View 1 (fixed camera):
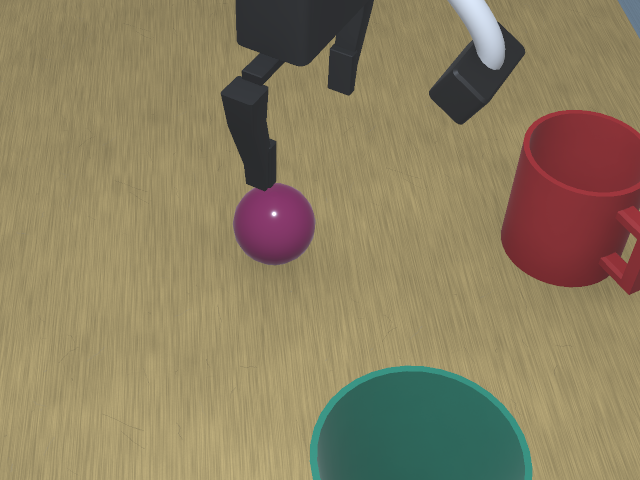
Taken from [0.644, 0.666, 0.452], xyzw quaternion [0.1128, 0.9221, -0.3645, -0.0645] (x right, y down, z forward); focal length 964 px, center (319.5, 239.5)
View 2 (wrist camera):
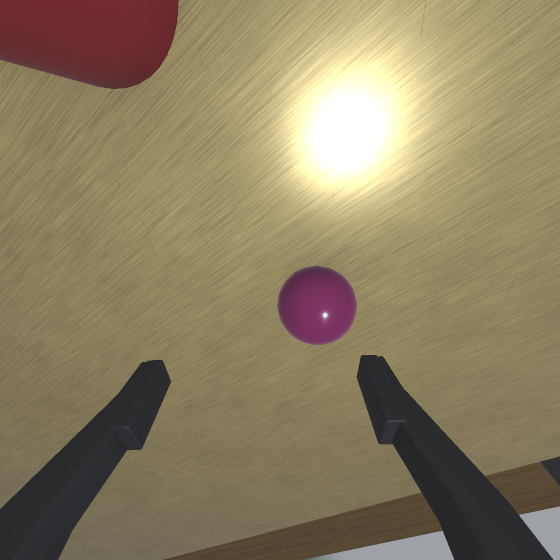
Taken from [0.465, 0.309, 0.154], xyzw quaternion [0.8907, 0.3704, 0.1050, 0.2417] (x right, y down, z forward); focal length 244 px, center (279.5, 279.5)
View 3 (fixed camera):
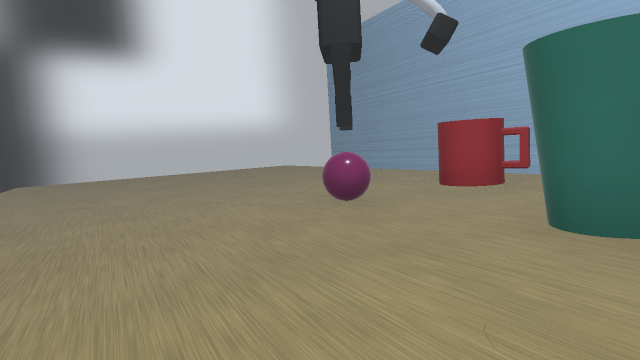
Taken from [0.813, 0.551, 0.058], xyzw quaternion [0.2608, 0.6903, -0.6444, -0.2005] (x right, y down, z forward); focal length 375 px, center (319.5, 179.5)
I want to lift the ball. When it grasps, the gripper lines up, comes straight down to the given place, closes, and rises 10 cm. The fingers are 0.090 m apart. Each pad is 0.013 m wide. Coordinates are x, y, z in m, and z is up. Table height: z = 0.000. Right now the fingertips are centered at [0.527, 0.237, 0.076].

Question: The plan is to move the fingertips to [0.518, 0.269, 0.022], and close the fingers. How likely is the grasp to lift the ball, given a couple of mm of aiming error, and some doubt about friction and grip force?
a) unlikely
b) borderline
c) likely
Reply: a

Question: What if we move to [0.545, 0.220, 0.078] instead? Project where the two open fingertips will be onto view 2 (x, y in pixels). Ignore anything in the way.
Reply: [177, 406] and [351, 402]

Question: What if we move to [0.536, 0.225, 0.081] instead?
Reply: [166, 399] and [351, 394]
